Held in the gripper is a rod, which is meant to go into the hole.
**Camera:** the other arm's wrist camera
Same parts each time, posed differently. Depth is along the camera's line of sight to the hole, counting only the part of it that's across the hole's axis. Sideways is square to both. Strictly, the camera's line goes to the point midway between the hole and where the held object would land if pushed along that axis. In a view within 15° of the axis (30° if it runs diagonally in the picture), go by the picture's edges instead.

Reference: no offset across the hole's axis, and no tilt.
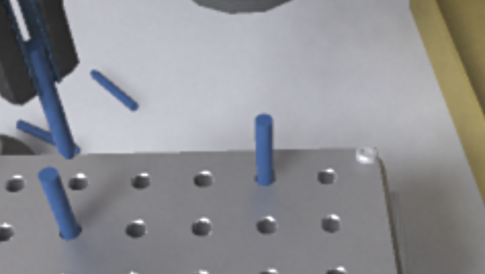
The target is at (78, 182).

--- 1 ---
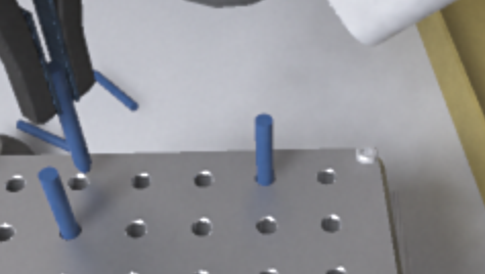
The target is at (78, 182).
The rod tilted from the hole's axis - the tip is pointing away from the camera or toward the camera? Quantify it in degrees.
0 degrees
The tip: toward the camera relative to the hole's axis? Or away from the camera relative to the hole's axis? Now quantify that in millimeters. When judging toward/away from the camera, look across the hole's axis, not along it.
Away, 2 mm
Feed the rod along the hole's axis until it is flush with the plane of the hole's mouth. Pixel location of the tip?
(87, 175)

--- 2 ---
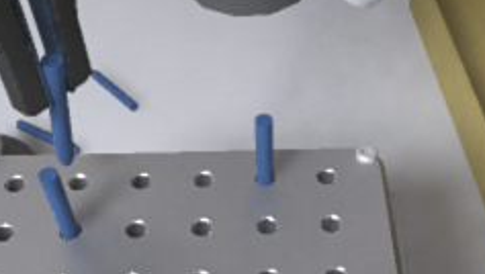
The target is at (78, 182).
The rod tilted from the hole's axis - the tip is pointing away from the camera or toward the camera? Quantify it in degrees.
Away, 6 degrees
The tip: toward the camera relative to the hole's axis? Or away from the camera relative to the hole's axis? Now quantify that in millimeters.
Toward, 1 mm
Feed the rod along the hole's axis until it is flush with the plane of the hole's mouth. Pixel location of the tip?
(75, 186)

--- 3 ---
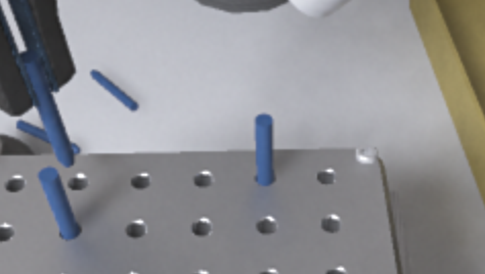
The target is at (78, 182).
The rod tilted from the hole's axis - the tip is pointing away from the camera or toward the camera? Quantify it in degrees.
Away, 1 degree
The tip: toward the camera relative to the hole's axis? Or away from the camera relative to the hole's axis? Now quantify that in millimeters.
Toward, 1 mm
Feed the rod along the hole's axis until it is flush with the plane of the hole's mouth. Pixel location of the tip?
(76, 186)

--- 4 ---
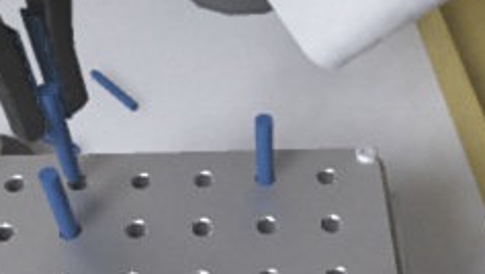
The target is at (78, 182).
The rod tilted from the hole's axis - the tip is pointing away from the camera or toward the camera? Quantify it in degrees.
Away, 7 degrees
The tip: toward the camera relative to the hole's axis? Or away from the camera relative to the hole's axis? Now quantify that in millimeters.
Away, 2 mm
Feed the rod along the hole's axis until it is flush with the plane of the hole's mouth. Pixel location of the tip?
(74, 179)

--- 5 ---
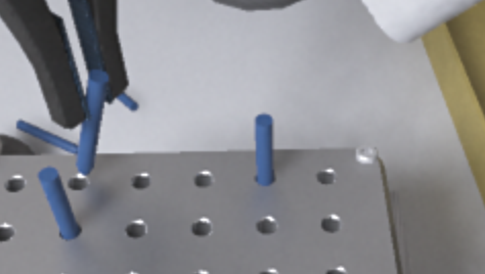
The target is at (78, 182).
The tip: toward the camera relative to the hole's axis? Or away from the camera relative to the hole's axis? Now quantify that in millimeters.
Away, 2 mm
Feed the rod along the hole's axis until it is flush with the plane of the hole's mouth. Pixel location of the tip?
(85, 176)

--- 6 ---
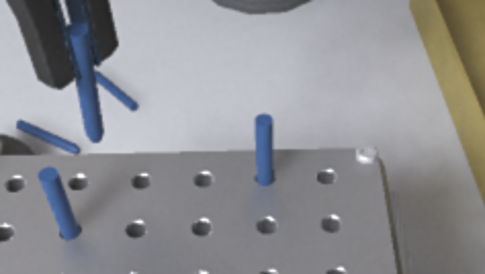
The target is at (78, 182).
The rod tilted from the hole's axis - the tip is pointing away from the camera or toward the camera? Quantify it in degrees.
Away, 6 degrees
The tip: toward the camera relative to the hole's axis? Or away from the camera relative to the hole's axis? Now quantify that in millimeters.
Toward, 4 mm
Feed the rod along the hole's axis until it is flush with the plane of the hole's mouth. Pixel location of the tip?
(109, 186)

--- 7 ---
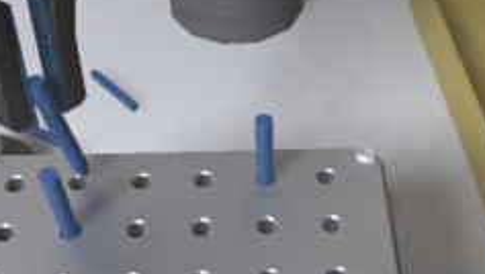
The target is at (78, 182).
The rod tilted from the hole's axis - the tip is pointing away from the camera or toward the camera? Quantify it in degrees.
Away, 4 degrees
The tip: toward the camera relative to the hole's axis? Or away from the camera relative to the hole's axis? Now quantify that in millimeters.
Away, 1 mm
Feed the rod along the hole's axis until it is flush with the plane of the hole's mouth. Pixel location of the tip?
(85, 178)
